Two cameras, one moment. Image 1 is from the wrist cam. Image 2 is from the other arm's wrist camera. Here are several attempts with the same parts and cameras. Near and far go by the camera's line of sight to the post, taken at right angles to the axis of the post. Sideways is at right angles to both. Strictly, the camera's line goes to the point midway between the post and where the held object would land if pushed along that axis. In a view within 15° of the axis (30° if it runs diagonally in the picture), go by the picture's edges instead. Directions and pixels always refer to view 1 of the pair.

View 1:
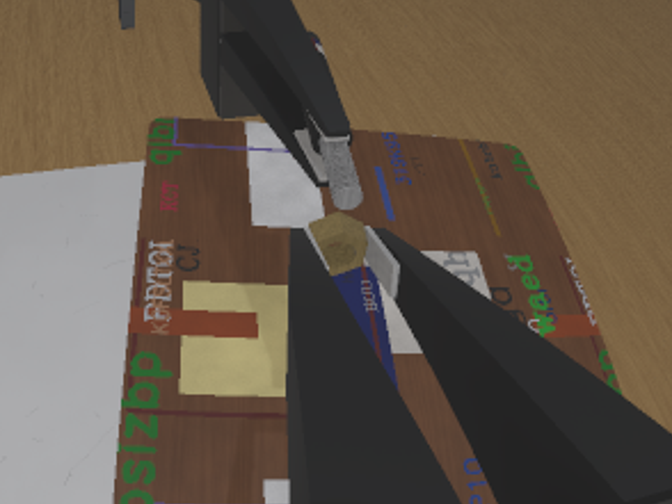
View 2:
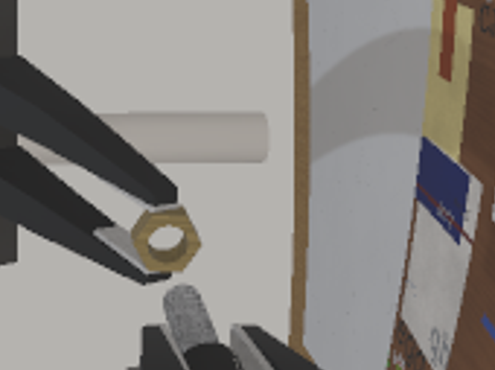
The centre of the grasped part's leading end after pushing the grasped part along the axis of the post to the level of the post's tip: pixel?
(325, 195)

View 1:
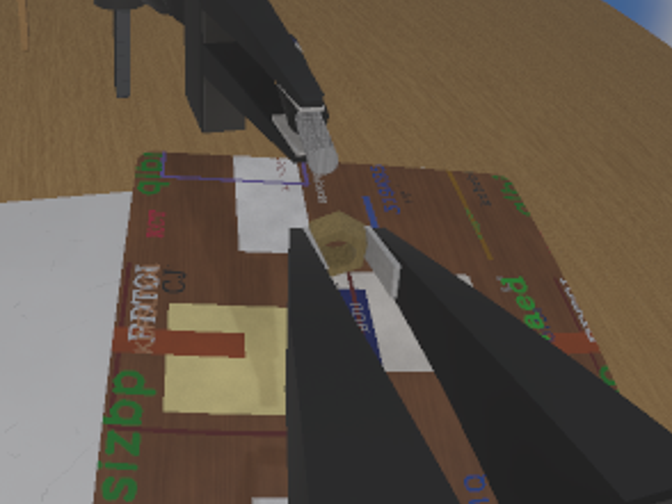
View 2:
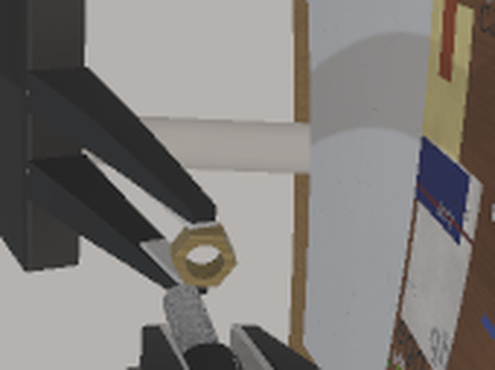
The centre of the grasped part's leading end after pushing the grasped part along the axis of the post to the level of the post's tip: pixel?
(321, 191)

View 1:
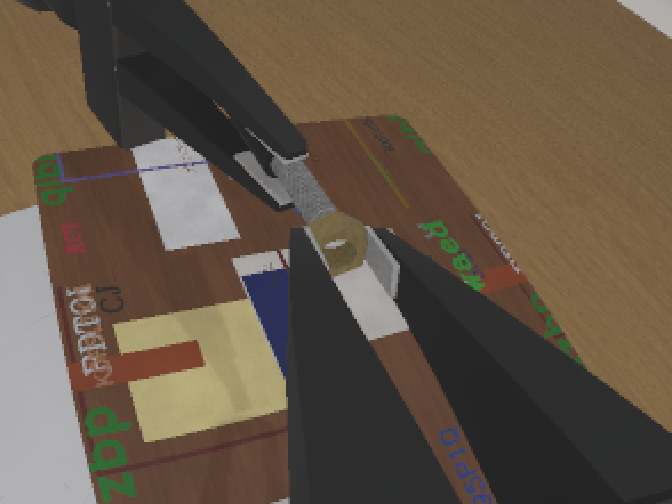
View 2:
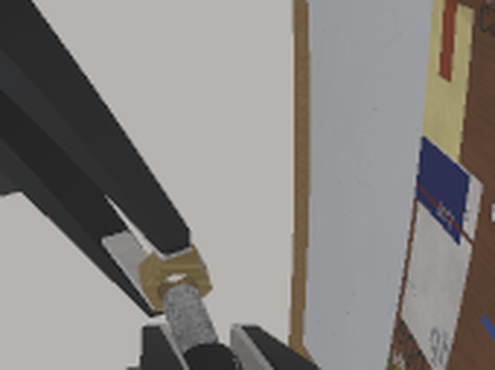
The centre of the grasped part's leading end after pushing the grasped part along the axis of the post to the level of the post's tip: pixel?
(324, 221)

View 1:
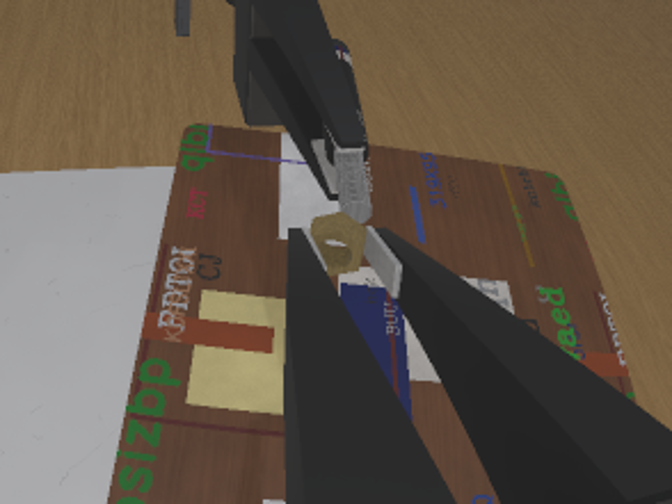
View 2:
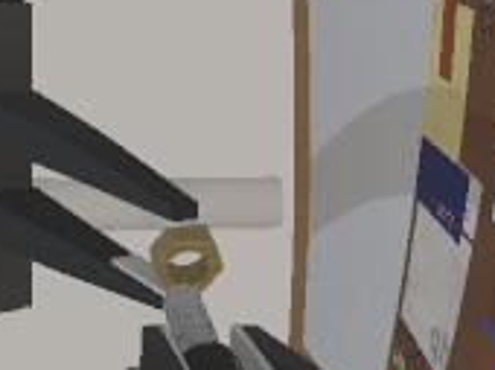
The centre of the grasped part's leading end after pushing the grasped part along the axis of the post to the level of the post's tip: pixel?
(336, 218)

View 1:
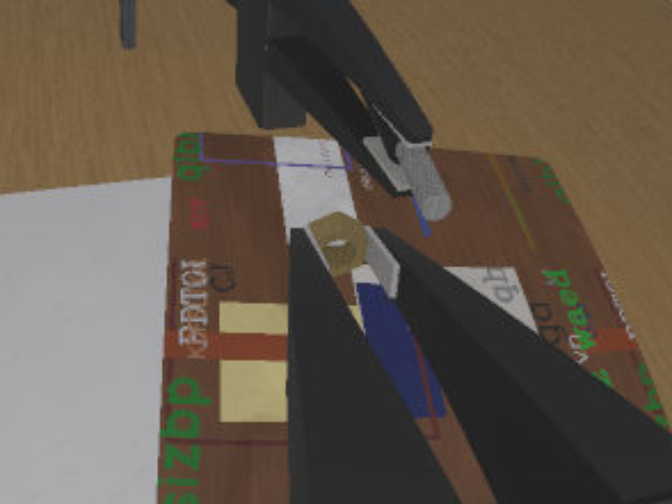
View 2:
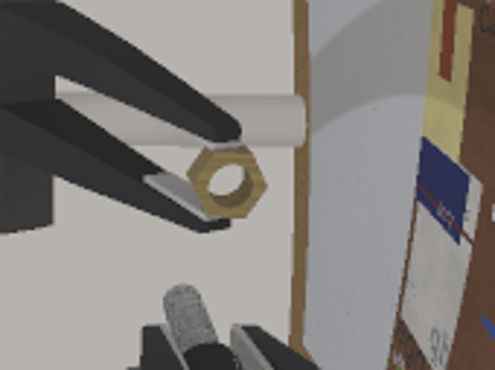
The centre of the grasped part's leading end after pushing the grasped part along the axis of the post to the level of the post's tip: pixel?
(333, 233)

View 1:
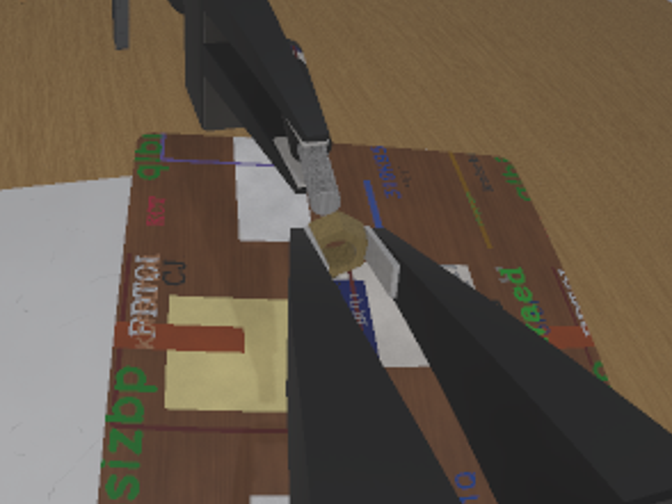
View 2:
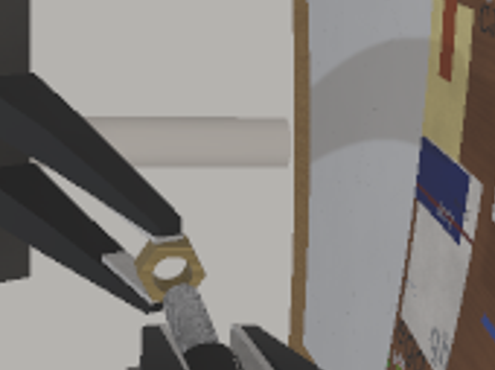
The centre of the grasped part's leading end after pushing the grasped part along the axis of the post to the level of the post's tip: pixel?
(325, 204)
